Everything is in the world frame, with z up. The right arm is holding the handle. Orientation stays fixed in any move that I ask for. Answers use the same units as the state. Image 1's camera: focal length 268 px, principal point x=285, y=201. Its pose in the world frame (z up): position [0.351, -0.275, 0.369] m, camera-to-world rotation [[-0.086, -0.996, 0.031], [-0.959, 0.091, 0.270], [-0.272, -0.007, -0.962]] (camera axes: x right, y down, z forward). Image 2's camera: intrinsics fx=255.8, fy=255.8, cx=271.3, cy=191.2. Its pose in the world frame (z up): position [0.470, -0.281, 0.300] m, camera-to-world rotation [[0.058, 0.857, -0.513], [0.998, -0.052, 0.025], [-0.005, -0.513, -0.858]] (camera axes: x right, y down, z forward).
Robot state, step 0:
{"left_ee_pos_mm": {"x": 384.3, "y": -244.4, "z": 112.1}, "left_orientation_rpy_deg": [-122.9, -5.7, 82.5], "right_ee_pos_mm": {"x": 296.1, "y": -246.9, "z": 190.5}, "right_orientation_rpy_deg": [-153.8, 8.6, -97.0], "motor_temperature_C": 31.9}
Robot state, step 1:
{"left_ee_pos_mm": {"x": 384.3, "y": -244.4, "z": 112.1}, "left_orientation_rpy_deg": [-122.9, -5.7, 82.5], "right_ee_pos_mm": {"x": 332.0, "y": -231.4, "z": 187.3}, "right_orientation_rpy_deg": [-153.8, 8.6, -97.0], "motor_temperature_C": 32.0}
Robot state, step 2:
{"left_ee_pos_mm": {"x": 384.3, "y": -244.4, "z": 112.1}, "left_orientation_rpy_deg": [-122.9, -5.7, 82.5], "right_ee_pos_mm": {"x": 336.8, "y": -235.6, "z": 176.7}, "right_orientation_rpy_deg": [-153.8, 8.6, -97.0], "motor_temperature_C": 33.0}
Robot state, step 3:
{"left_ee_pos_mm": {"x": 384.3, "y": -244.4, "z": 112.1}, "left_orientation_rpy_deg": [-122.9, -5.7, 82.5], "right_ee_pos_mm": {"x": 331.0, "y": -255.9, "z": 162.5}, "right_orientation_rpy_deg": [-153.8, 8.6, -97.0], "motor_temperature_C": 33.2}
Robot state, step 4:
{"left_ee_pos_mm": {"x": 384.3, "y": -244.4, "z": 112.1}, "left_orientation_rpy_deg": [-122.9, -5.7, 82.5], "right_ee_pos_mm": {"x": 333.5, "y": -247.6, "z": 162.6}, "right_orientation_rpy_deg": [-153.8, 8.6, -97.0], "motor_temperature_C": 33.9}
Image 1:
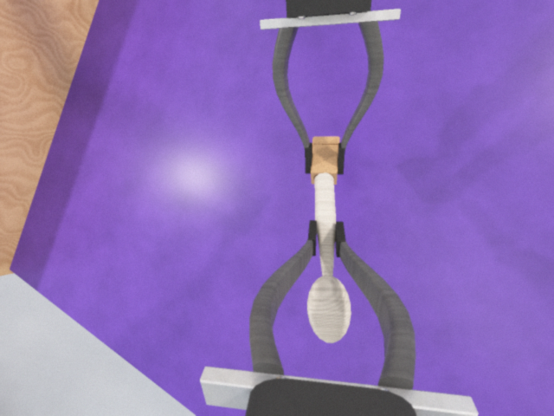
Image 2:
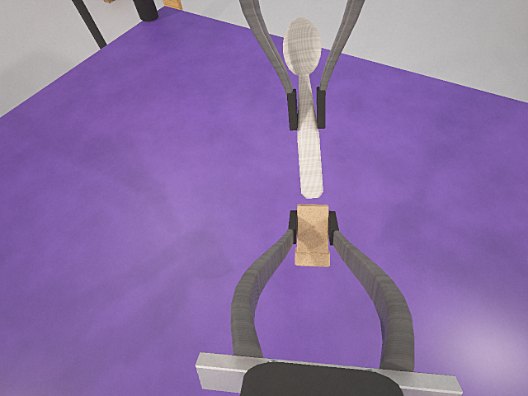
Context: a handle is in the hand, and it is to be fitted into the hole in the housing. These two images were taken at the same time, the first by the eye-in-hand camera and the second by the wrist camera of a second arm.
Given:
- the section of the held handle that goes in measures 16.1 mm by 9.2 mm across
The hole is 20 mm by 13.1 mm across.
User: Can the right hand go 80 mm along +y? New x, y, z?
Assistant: {"x": 333.5, "y": -167.6, "z": 162.6}
